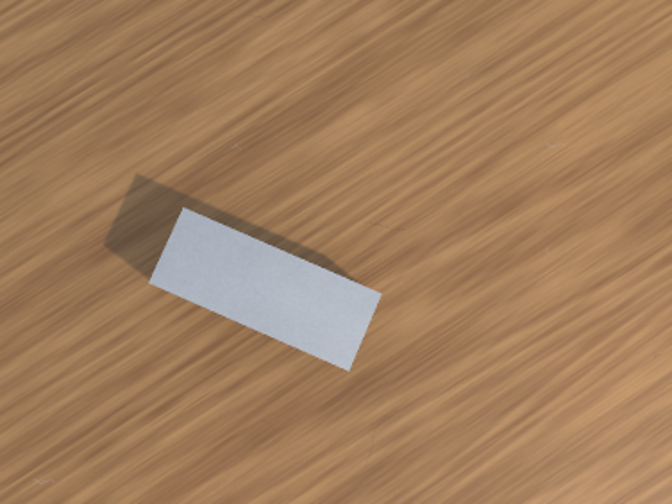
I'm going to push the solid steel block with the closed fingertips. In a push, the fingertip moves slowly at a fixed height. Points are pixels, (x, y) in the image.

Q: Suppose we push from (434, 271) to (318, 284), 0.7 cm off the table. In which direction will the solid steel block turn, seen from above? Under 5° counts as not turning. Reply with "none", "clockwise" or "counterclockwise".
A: clockwise
